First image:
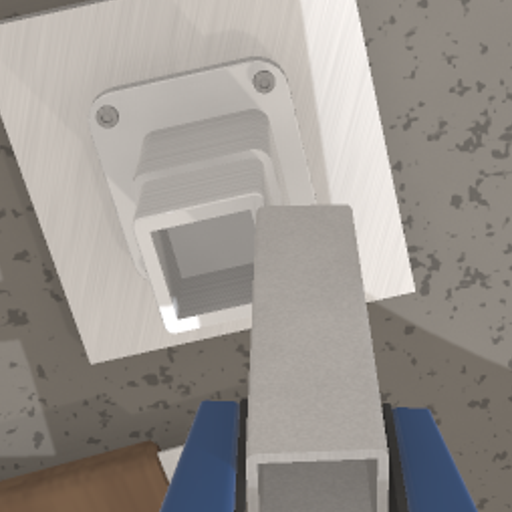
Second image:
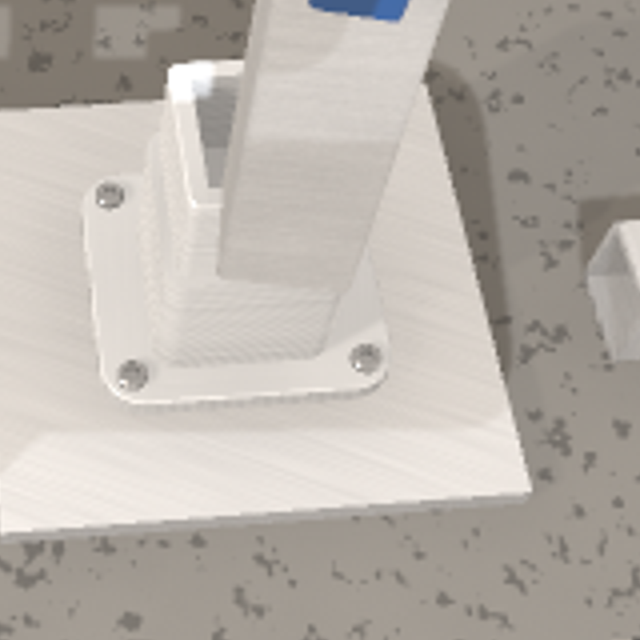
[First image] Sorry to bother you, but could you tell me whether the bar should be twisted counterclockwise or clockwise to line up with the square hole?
Counterclockwise

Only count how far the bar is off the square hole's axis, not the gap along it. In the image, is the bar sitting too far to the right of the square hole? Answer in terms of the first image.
Yes

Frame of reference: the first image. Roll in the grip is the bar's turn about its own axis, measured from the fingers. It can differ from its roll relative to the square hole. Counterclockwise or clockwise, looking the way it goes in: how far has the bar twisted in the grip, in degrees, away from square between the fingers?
counterclockwise, 5 degrees

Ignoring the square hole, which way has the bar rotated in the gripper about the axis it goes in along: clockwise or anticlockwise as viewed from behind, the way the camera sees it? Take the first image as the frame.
anticlockwise

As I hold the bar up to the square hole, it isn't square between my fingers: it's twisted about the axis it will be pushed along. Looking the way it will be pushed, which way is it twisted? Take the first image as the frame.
Counterclockwise

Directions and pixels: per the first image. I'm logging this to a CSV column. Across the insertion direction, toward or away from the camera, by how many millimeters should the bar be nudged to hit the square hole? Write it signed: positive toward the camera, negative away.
-3.9
